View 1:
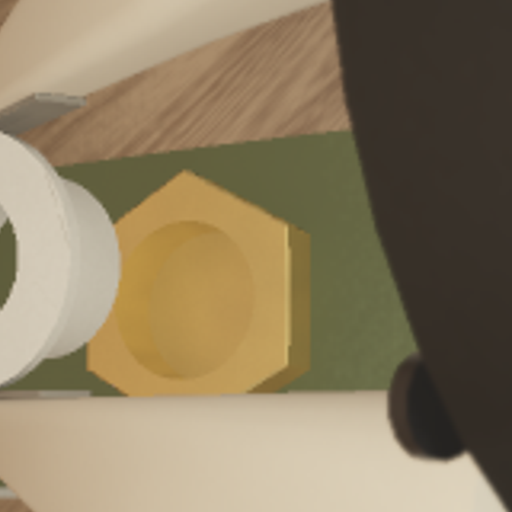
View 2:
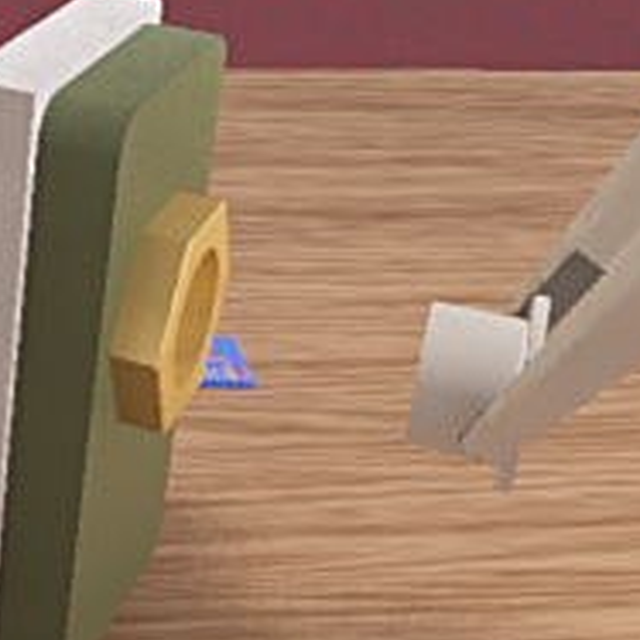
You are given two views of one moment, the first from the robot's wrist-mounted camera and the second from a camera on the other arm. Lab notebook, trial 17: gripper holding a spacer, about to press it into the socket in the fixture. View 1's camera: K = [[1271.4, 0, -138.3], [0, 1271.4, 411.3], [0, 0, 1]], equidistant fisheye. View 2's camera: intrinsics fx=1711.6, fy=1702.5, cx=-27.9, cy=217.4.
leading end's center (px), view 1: (42,267)
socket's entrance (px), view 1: (182,299)
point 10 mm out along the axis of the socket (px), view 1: (148,291)
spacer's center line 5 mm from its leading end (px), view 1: (19,265)
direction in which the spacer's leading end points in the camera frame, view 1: [0.69, -0.03, 0.72]
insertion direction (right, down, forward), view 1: [0.69, 0.05, 0.73]
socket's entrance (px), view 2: (196,317)
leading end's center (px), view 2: (418,372)
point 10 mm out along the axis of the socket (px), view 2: (255,332)
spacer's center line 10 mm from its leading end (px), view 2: (483,386)
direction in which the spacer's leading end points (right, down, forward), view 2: [-0.94, -0.20, 0.28]
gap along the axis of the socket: 36.2 mm
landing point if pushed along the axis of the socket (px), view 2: (196,317)
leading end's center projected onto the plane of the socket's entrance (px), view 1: (183,301)
